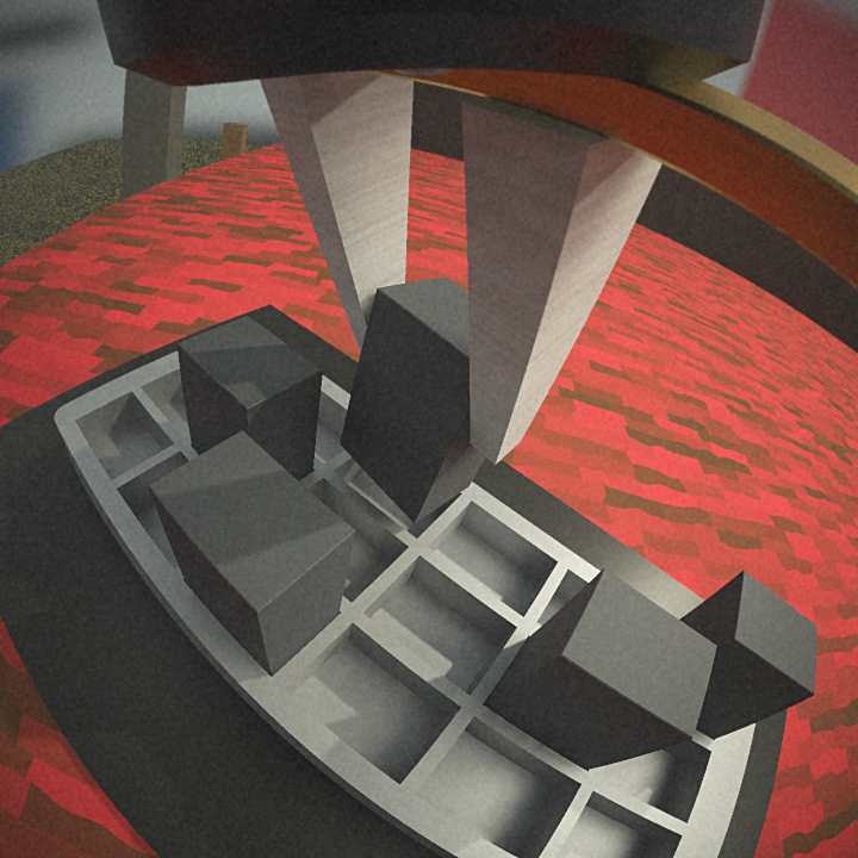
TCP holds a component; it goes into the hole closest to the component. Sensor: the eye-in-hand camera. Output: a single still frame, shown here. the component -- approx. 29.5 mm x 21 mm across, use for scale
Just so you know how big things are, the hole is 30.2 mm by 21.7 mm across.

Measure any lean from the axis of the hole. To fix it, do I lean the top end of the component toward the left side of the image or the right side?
Left side

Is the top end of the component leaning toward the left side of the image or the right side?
Right side

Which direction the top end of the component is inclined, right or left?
It is inclined to the right.

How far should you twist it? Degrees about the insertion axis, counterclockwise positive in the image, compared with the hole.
+8

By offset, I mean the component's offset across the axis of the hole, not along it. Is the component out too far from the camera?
No
